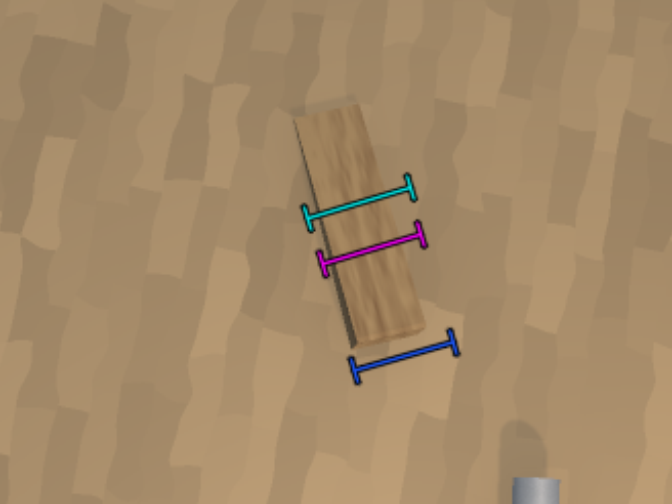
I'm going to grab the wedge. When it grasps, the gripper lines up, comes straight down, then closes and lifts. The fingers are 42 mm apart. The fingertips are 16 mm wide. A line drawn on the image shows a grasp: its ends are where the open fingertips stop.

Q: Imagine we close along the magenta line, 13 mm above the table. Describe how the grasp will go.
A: It's held firmly, and lifts cleanly.
